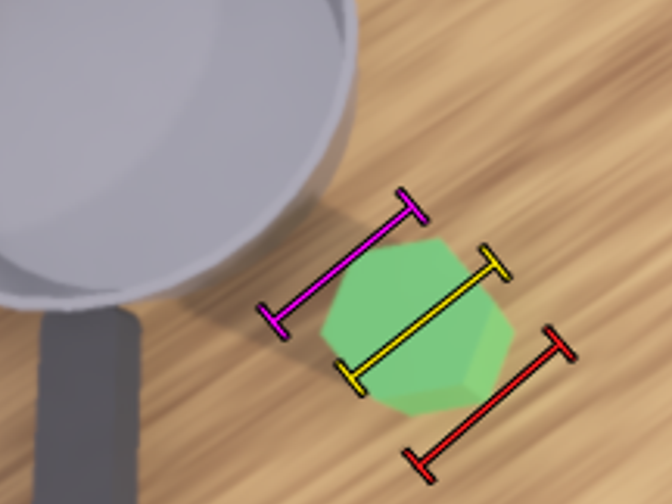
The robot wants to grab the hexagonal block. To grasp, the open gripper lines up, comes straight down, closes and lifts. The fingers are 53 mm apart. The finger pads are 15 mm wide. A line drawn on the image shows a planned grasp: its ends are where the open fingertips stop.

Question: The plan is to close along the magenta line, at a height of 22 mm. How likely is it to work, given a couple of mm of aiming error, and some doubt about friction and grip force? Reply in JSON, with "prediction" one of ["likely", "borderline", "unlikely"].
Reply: {"prediction": "unlikely"}
